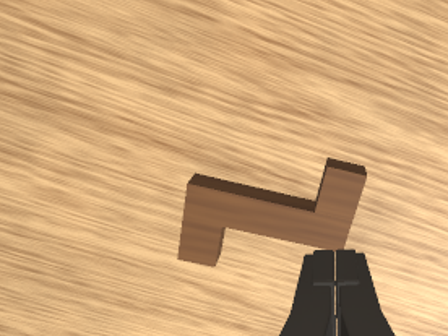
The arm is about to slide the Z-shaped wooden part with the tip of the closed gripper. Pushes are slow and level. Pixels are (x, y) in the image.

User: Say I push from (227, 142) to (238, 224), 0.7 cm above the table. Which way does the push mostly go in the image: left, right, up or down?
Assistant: down

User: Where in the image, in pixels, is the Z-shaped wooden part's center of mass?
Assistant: (269, 213)

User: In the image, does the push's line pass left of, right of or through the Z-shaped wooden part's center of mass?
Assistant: Left of it

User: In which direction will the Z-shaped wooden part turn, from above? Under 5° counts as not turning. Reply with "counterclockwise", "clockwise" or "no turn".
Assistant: counterclockwise
